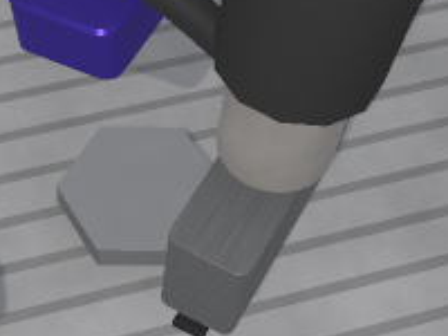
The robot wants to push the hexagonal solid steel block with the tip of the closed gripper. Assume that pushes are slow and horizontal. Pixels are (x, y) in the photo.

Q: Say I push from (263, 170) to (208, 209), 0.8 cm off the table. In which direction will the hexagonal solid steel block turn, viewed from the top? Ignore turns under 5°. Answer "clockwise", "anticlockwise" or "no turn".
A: clockwise
